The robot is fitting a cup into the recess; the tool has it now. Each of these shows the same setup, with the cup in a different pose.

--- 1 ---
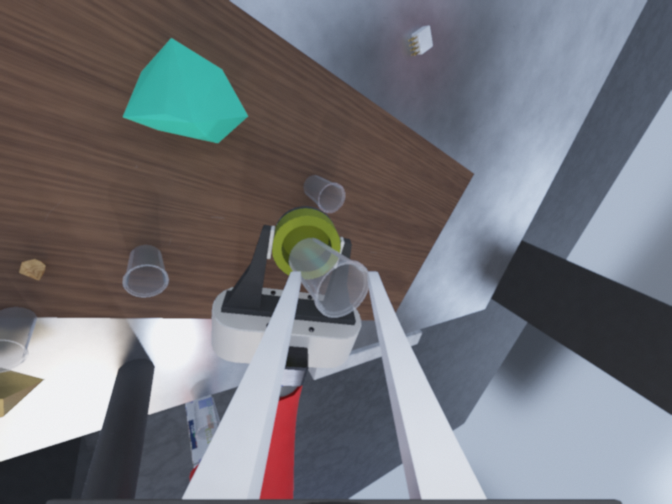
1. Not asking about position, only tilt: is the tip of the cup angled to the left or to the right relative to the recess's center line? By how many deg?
Left, 21°

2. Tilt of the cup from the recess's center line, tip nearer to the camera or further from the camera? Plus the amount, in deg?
Nearer, 4°
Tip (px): (308, 257)
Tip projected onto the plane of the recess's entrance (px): (307, 253)
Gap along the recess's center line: 5.6 mm

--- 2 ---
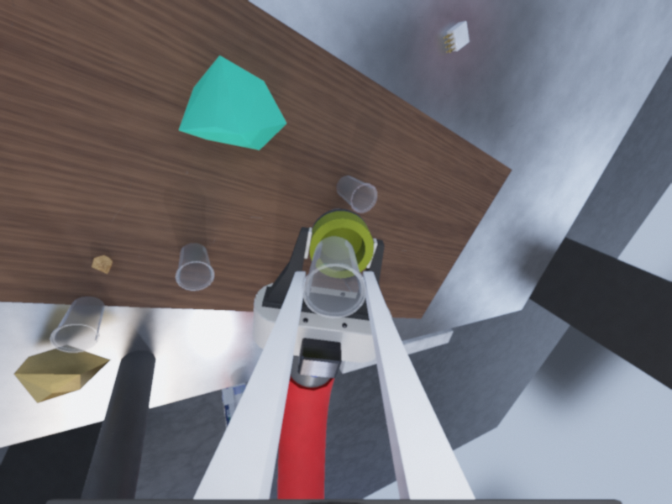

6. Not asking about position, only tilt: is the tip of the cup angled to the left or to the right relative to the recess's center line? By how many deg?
Right, 3°

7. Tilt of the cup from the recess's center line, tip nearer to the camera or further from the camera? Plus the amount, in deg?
0°
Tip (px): (334, 254)
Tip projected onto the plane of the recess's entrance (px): (333, 248)
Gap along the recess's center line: 12.1 mm

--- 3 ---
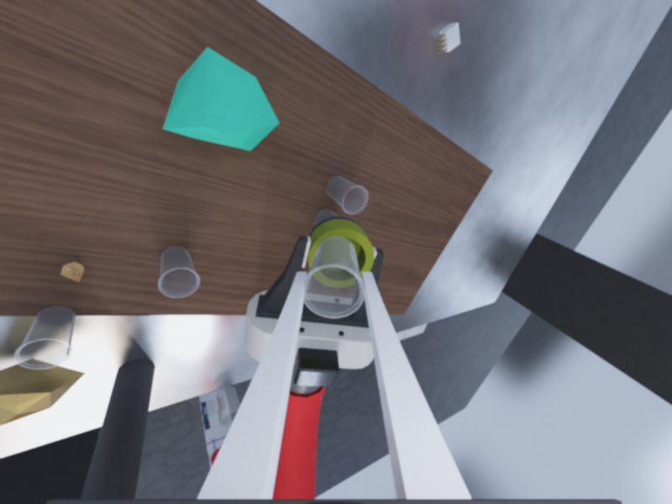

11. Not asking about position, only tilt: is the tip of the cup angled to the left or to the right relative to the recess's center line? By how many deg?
Right, 9°

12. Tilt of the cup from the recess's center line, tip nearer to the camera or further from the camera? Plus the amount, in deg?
Further, 3°
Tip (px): (336, 254)
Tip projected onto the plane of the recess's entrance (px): (335, 252)
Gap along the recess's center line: 3.3 mm

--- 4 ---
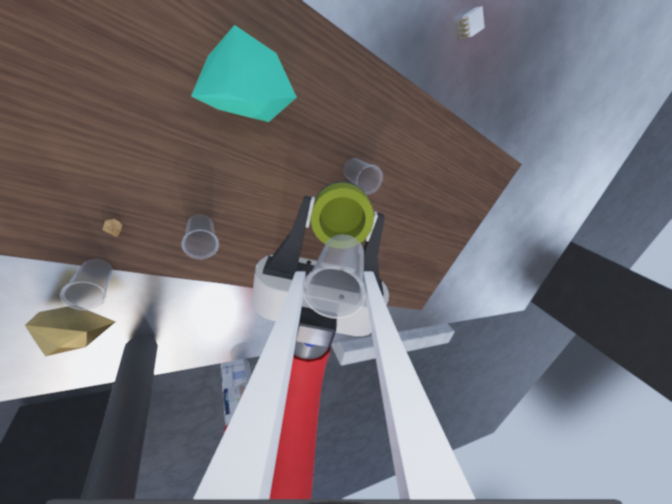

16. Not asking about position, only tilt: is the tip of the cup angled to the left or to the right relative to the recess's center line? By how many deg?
Right, 9°

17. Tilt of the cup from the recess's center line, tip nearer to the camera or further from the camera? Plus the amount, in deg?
Nearer, 3°
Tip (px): (343, 252)
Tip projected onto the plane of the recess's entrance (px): (342, 237)
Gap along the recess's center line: 27.3 mm

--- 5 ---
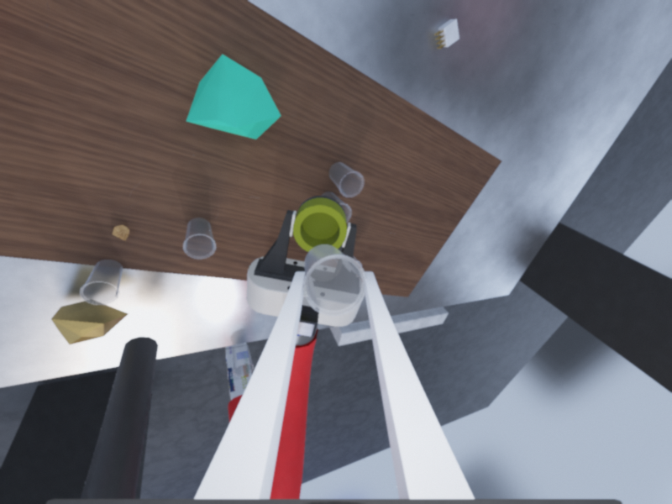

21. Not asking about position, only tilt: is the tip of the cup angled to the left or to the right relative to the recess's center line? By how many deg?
Left, 8°

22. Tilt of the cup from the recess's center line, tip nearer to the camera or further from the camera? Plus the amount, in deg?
Further, 17°
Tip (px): (324, 263)
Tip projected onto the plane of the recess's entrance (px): (326, 229)
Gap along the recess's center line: 58.5 mm

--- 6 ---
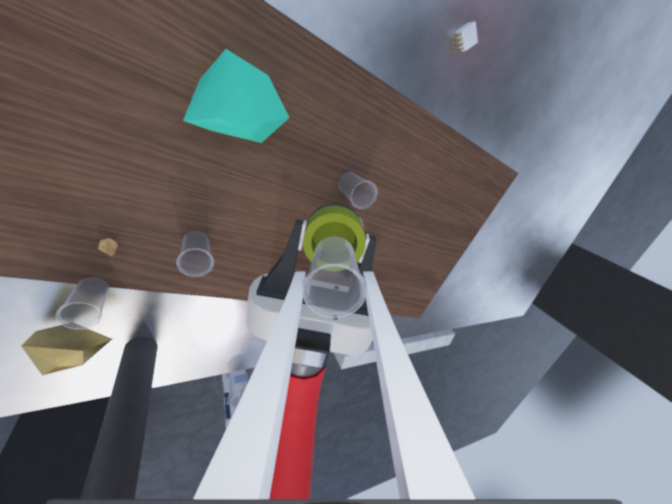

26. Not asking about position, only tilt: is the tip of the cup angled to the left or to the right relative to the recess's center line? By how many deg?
0°

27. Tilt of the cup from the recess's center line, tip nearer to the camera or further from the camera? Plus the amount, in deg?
0°
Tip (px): (334, 254)
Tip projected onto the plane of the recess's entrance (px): (334, 243)
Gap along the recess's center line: 19.6 mm

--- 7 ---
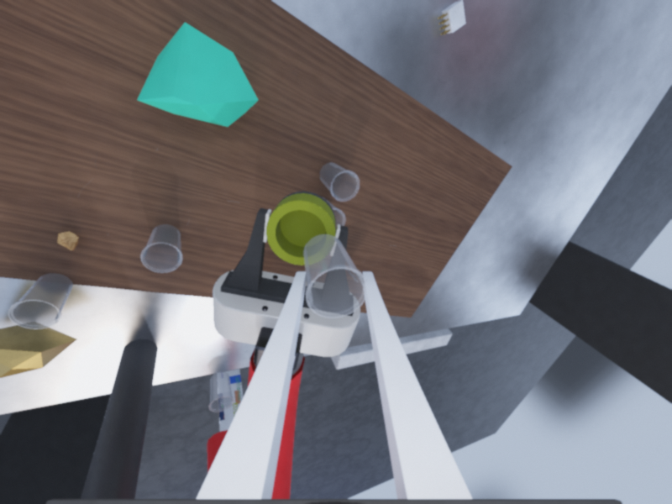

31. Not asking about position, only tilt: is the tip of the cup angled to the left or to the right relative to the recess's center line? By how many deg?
Left, 12°

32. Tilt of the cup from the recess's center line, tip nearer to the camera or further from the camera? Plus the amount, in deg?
Nearer, 2°
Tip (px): (323, 252)
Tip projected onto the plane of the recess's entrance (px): (323, 249)
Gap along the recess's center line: 4.5 mm

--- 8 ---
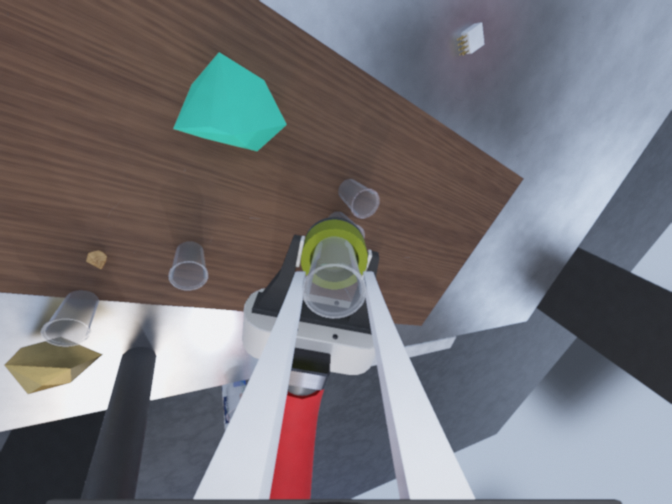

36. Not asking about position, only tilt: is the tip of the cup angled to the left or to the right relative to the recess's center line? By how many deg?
0°

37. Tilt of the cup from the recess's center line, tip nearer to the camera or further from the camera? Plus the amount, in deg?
0°
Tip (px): (334, 254)
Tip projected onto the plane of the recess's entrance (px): (334, 253)
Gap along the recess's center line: 1.5 mm
